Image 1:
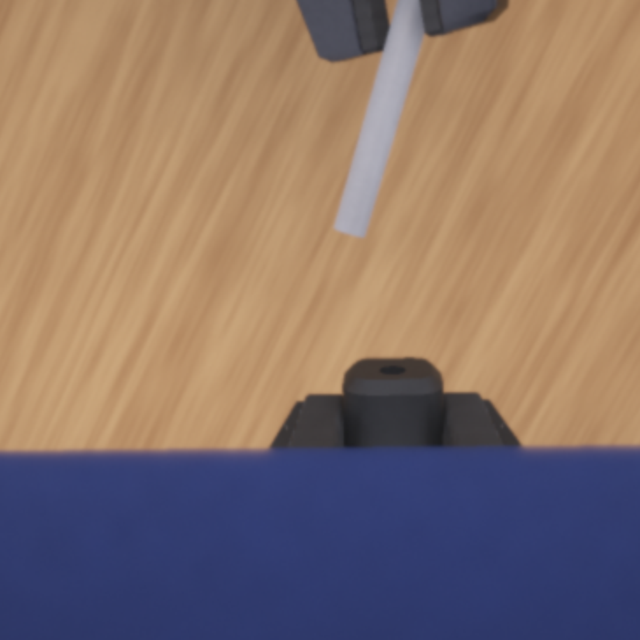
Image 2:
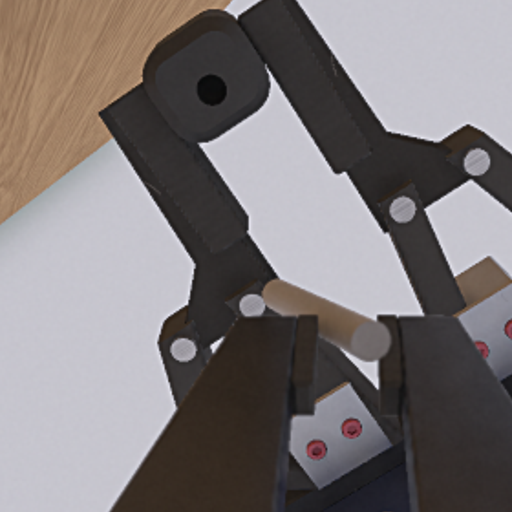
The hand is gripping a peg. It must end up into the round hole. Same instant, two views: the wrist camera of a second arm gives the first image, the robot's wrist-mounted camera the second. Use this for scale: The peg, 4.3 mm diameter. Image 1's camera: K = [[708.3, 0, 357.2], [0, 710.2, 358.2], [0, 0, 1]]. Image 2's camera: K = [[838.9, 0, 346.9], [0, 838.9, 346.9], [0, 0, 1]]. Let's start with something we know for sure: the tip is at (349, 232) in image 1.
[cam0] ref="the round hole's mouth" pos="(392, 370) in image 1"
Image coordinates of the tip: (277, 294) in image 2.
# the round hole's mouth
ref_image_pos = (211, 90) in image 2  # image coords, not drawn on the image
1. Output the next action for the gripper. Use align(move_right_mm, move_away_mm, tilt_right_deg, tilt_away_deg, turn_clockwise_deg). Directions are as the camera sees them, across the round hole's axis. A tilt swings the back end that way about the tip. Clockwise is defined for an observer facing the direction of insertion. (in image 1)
align(6.3, 24.3, -18, -3, 0)
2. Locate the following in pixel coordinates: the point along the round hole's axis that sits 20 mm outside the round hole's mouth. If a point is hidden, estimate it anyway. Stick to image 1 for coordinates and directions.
(391, 258)
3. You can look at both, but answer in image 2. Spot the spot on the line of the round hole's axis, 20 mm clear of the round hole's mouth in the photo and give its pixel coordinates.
(210, 111)
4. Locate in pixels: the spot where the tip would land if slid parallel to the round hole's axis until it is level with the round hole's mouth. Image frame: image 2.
(267, 234)
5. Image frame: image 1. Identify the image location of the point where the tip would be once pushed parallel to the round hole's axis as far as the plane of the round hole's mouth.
(354, 425)
